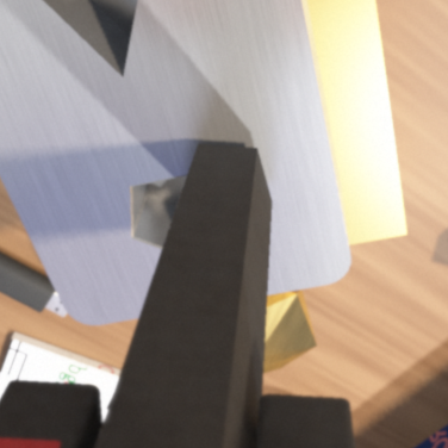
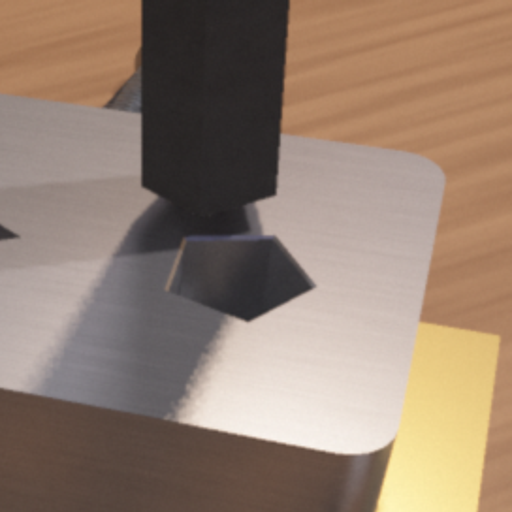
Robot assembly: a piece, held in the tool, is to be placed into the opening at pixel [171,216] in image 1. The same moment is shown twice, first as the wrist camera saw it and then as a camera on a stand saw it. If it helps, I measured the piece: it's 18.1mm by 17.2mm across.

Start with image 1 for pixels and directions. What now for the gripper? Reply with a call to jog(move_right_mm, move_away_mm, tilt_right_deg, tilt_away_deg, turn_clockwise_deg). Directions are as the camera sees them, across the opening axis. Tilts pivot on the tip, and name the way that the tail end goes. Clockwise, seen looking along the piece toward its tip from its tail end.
jog(-9.3, 12.2, 1, 5, -16)
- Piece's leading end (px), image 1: [226, 183]
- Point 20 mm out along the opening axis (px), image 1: [157, 268]
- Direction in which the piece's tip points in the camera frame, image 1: [0.00, -0.52, 0.85]
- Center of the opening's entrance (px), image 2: [237, 273]
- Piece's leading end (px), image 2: [211, 181]
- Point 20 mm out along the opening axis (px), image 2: [257, 139]
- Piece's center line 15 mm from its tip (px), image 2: [215, 79]
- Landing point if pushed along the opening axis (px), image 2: [208, 206]
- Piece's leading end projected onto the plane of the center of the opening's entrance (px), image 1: [228, 174]

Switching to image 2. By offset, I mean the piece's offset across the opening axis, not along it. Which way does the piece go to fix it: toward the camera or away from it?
Toward the camera, 14.5 mm.

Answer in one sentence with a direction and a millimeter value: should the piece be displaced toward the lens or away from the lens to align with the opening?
It should be displaced 14.5 mm toward the lens.

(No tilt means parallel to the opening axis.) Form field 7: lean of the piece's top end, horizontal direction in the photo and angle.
Left, 5°

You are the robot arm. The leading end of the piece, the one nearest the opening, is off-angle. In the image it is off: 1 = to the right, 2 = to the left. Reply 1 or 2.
1
